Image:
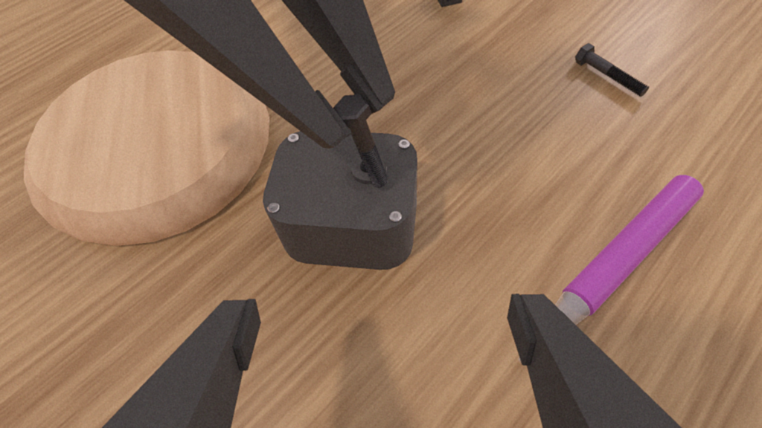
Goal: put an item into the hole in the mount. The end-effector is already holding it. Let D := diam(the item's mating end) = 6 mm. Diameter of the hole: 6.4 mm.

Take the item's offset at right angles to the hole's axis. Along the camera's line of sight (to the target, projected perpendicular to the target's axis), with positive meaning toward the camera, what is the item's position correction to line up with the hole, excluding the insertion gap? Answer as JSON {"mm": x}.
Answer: {"mm": -8}
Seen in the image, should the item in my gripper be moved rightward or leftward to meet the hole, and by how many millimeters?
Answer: Leftward, 3 mm
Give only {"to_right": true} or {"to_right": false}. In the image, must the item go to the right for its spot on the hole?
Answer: {"to_right": false}
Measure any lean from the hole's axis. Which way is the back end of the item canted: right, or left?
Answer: It's canted left.
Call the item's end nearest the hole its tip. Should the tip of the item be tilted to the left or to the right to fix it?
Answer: The tip should be tilted to the left.
